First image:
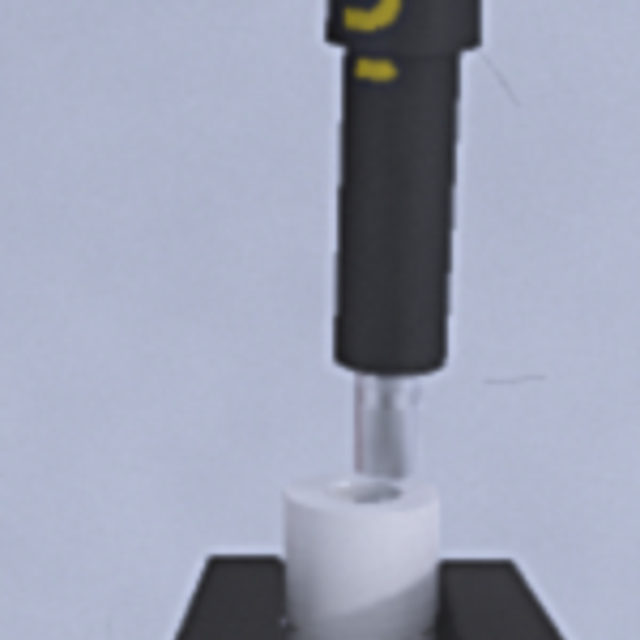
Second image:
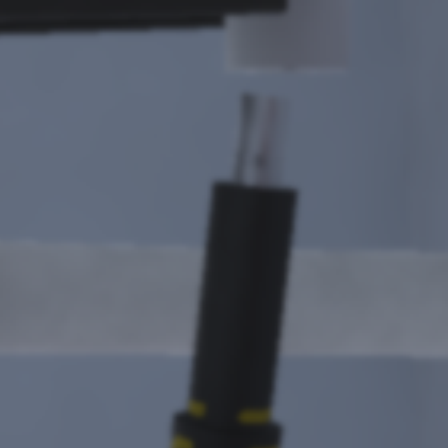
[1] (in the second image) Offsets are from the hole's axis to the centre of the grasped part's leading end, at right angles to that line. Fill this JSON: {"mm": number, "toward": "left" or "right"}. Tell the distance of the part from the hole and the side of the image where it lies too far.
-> {"mm": 1.7, "toward": "left"}
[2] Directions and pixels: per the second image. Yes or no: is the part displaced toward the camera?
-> No
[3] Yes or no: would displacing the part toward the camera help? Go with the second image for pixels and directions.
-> Yes
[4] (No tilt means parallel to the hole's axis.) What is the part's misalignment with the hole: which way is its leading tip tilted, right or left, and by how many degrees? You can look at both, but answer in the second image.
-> Right, 6 degrees
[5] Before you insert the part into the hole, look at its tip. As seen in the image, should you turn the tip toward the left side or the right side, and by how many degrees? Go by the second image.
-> The left side, 6 degrees
